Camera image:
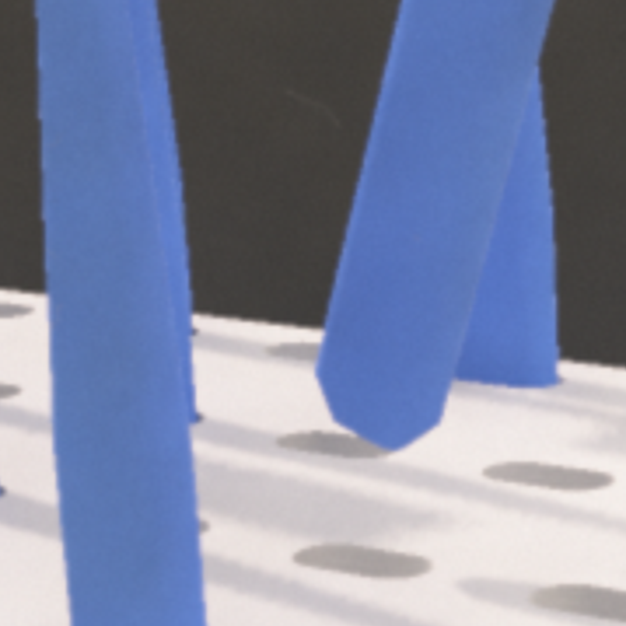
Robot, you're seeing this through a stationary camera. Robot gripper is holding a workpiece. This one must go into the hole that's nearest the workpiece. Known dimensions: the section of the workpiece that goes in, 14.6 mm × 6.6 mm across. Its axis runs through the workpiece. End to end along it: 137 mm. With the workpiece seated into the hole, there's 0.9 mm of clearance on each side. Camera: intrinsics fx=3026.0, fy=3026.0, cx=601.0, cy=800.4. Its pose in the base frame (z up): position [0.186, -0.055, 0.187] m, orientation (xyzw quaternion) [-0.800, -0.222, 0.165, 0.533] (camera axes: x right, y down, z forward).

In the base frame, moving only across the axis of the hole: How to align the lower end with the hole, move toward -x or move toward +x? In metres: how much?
0.000 m
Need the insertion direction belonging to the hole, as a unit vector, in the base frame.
[0.00, 0.00, -1.00]
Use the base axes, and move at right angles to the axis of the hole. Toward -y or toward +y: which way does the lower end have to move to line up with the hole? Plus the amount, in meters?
0.002 m -y
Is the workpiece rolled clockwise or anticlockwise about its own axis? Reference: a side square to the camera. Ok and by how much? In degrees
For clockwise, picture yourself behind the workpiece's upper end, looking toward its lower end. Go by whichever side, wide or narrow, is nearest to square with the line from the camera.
29° clockwise
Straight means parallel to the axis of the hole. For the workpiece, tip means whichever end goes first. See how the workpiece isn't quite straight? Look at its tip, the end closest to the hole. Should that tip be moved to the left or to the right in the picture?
Right
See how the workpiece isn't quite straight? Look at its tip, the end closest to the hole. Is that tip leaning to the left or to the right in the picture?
Left
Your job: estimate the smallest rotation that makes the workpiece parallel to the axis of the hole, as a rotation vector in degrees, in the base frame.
[0, -20, 0]
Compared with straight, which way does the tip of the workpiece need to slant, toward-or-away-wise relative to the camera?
Toward the camera
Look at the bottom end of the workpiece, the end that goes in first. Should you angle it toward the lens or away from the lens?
toward
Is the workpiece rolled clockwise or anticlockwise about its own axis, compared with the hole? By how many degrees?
2° anticlockwise
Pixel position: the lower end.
(369, 430)
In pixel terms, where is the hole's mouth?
(362, 561)
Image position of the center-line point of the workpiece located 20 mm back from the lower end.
(414, 252)
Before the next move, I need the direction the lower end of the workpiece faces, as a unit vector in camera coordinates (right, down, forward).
[-0.26, 0.81, 0.53]
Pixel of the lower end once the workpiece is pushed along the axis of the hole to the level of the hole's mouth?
(376, 555)
